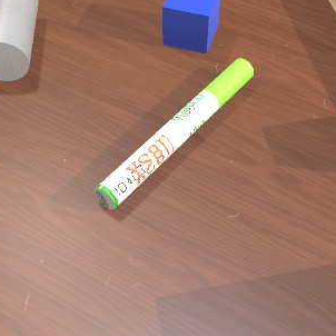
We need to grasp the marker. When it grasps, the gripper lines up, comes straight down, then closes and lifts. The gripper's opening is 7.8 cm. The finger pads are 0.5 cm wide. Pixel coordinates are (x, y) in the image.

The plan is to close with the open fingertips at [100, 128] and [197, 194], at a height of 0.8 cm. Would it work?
Yes.
